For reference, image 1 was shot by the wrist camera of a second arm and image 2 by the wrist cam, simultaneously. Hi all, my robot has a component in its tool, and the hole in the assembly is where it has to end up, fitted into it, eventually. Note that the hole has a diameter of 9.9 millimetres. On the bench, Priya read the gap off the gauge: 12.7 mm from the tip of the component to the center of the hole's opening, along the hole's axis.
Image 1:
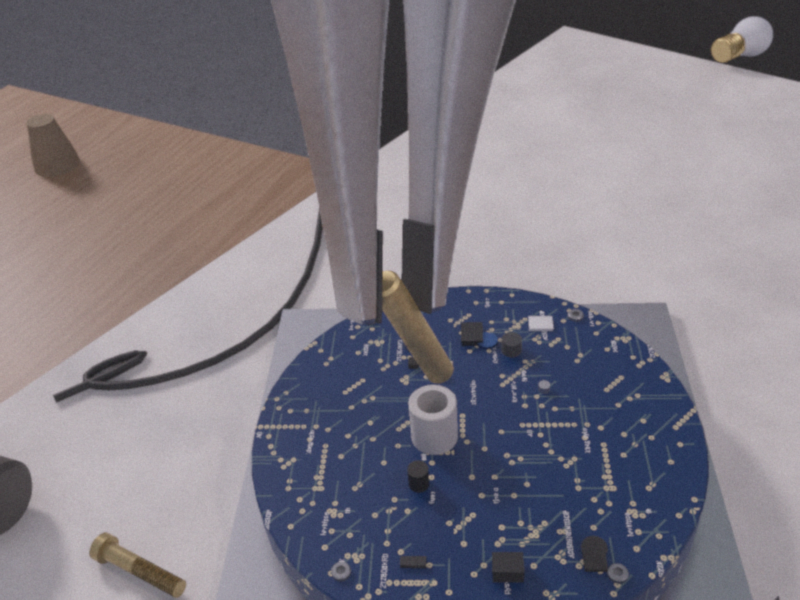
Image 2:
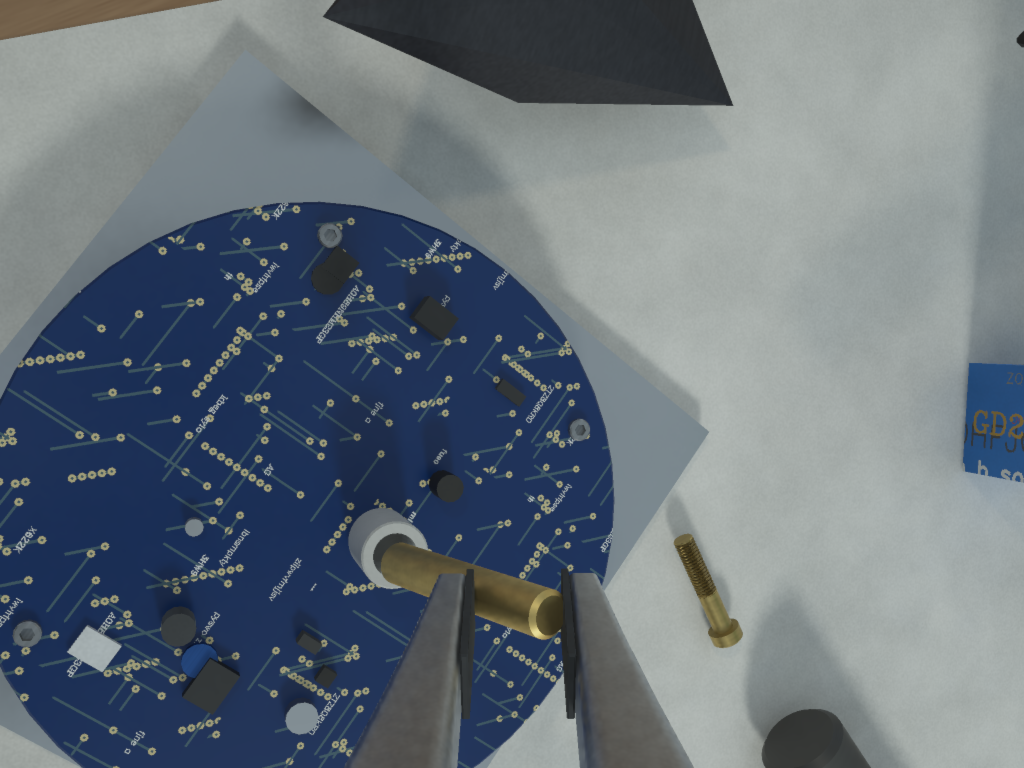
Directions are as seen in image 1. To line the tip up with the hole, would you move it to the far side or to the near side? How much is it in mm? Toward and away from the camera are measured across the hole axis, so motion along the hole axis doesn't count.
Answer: Near side, 0.1 mm

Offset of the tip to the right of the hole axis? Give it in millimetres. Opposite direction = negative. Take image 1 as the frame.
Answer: 3.1

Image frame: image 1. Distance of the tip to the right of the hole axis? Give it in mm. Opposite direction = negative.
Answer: 3.1

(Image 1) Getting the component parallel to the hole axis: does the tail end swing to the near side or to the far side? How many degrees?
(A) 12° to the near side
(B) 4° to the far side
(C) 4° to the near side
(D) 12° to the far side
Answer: D

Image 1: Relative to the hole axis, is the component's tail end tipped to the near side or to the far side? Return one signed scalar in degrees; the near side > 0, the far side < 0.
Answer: 12

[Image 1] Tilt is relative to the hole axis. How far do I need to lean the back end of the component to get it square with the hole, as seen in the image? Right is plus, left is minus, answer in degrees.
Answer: 17°
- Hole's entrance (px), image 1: [432, 401]
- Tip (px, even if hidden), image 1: [440, 372]
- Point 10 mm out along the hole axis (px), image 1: [431, 379]
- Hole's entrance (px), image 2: [395, 555]
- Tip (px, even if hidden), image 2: [396, 562]
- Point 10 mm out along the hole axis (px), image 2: [405, 566]
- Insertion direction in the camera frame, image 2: [-0.33, -0.06, 0.94]
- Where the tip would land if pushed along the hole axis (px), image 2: [383, 548]
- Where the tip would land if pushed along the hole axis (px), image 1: [442, 401]
